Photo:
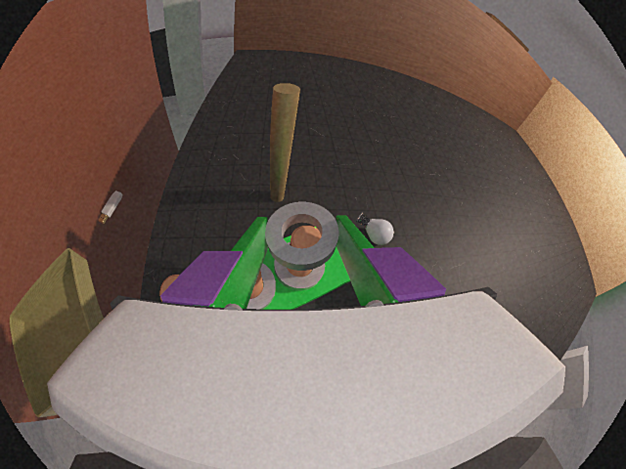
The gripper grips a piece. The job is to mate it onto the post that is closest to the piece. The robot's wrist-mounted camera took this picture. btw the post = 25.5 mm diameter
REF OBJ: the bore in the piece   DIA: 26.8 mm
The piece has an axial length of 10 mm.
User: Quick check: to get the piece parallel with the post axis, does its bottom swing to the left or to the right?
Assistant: left
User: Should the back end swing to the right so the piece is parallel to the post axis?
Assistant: yes
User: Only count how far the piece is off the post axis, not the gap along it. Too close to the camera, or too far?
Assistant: Too close.
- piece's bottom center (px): (302, 238)
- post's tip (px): (308, 239)
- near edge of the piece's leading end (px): (292, 269)
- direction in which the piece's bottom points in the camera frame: [-0.03, 0.52, 0.85]
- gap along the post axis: 7.7 mm
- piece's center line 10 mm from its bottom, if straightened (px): (304, 231)
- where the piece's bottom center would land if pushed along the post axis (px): (300, 243)
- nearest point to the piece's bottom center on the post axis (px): (309, 234)
